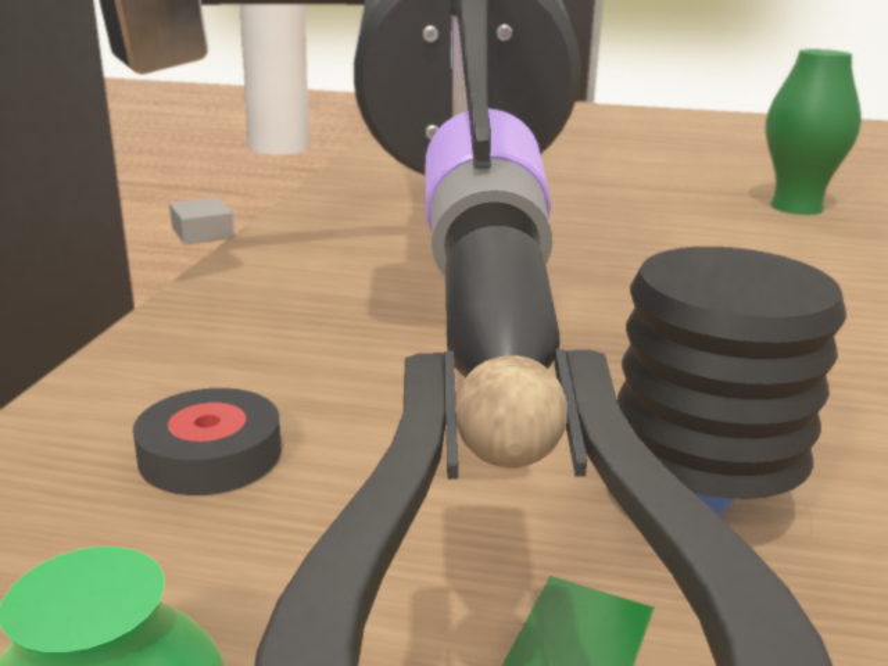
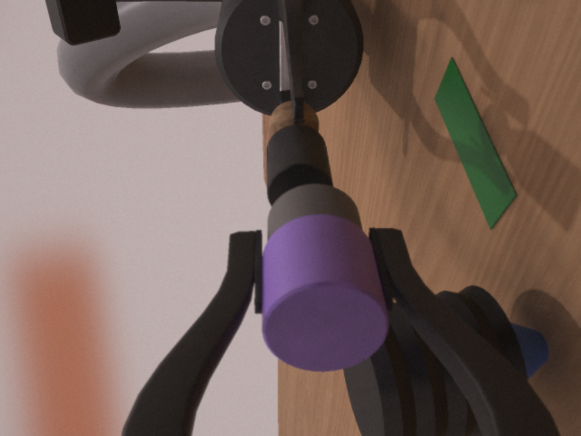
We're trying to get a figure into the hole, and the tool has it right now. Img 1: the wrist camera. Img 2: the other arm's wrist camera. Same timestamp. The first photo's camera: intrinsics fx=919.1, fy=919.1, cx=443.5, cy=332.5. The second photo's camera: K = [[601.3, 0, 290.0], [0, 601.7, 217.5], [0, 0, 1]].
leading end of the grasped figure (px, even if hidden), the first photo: (495, 269)
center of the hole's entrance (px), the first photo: (492, 244)
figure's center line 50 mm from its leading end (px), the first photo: (511, 414)
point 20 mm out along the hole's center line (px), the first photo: (497, 289)
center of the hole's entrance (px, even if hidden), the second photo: (313, 223)
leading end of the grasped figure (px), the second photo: (300, 193)
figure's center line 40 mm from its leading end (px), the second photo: (295, 136)
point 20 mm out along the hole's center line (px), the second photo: (309, 188)
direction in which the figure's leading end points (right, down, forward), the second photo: [0.04, 0.58, -0.81]
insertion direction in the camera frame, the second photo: [0.04, 0.58, -0.81]
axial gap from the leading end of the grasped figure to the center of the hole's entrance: 16.5 mm
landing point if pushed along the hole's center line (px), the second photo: (303, 222)
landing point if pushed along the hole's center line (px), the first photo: (490, 233)
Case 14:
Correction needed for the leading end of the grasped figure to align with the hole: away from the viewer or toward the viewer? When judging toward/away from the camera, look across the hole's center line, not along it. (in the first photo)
away
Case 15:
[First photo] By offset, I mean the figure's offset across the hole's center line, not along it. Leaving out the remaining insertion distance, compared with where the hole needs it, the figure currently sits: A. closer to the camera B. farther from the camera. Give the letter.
A
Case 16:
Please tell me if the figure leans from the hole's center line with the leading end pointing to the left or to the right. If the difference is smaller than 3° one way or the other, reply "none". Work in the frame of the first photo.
none
